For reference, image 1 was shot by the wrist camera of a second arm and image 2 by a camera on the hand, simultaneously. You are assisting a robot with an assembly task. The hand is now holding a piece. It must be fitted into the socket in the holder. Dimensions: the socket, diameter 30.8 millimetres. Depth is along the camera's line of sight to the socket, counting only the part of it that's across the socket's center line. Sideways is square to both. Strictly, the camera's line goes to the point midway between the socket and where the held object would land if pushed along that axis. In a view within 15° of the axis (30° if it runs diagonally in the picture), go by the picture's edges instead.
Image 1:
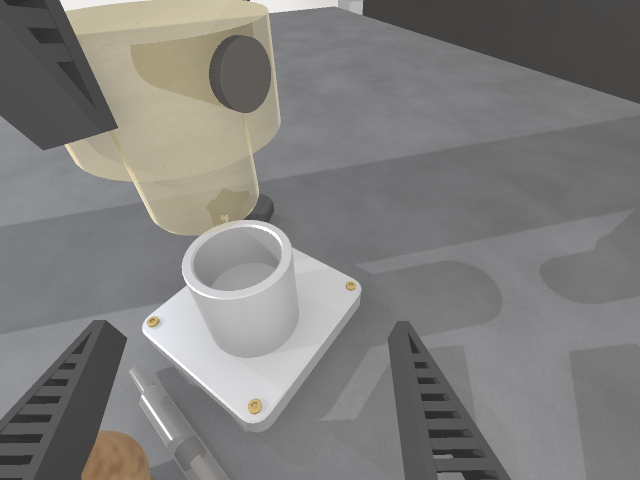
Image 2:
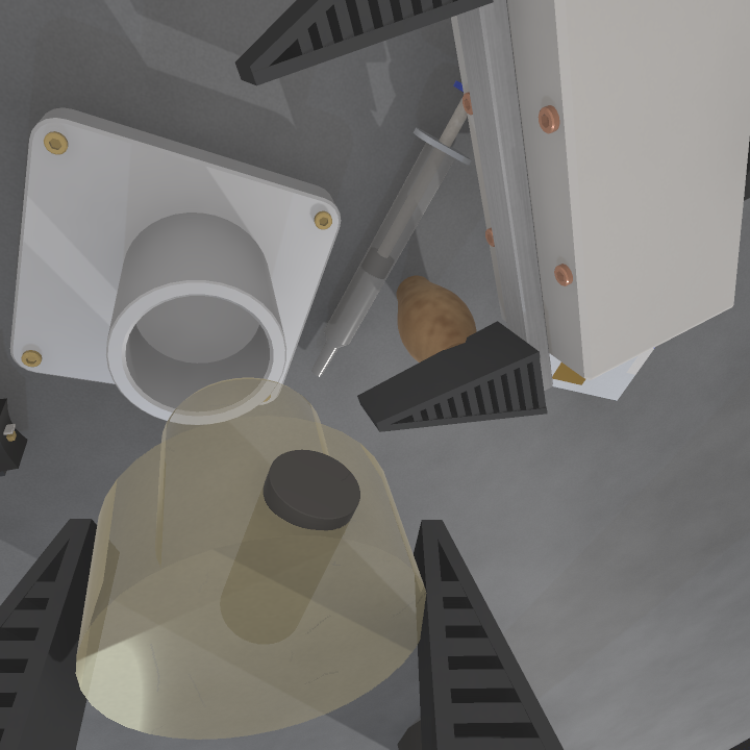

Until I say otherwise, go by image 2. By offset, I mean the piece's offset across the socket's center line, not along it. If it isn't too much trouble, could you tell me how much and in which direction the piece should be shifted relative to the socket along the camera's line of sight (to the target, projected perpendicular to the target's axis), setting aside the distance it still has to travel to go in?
0.9 mm away from the camera
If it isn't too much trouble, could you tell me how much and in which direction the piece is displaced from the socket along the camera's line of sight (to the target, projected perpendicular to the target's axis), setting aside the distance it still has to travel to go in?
0.9 mm toward the camera
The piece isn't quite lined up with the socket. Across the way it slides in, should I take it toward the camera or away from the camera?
away
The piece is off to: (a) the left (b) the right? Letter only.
b
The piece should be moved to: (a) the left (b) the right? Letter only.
a
